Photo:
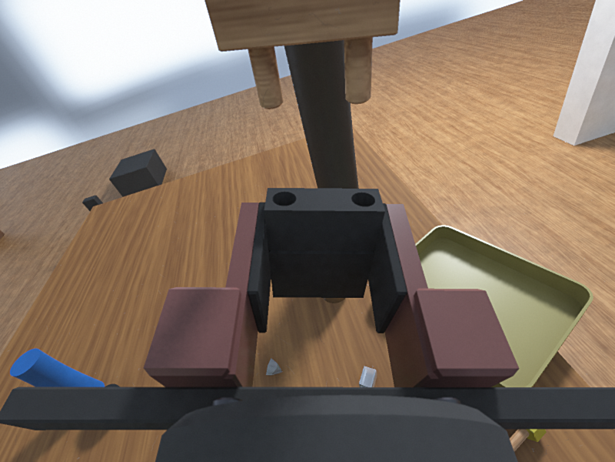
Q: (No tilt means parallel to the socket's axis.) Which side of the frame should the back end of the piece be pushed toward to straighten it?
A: Right
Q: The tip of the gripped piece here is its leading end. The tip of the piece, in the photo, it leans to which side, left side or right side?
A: right
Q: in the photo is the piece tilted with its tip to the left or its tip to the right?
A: right
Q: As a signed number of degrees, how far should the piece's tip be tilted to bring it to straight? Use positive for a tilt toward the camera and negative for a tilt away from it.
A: +2°
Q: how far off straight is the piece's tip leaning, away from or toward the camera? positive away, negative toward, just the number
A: +2°
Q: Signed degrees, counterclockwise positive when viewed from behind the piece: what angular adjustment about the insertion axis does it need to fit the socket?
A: +9
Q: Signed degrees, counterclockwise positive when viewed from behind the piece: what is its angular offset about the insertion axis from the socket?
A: -9
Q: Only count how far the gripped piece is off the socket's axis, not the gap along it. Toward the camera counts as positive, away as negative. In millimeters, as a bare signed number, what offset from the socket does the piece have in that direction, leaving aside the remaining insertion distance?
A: -9.7
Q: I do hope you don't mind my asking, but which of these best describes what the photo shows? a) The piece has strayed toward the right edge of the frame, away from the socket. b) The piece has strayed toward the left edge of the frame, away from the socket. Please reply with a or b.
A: b
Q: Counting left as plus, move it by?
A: -3.7 mm
